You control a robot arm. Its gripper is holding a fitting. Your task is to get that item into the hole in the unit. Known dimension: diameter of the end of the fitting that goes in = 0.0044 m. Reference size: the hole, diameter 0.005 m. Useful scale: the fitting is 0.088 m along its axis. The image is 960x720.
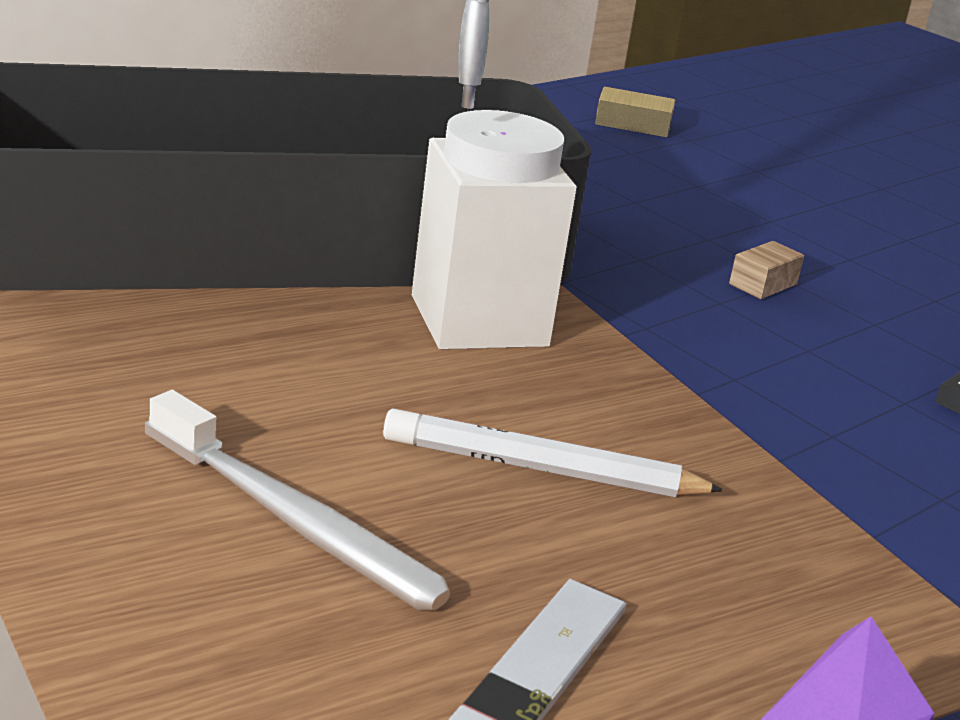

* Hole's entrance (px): (488, 133)
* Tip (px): (467, 107)
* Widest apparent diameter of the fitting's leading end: 12 px
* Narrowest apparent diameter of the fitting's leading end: 2 px
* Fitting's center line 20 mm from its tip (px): (472, 50)
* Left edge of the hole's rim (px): (481, 132)
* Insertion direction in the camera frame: [-0.12, 0.87, 0.48]
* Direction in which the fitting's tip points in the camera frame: [-0.10, 0.93, 0.34]
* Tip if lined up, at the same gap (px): (491, 109)
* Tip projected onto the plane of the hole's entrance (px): (464, 131)

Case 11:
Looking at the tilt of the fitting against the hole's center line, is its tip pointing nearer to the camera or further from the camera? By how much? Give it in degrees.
Nearer, 9°

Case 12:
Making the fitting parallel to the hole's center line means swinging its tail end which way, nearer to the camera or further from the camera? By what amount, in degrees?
Nearer, 9°

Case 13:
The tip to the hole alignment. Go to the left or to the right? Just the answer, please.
Right

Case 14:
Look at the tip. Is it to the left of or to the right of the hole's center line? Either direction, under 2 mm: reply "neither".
Left
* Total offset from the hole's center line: 8.8 mm
